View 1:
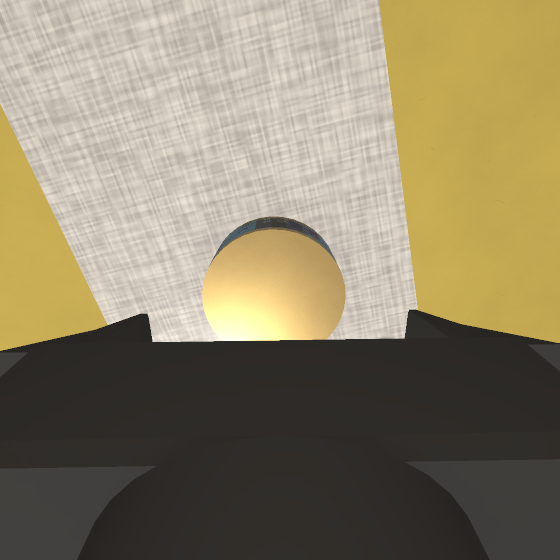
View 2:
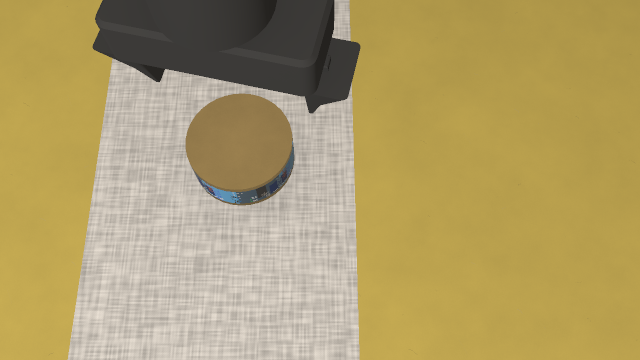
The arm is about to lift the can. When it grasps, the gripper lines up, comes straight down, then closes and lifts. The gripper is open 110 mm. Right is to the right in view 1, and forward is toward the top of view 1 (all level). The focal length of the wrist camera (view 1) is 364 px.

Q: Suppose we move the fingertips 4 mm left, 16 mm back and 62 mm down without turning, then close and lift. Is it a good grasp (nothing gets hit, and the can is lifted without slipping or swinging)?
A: Yes

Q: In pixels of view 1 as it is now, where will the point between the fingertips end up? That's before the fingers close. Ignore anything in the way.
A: [270, 300]

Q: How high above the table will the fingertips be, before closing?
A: 31 mm
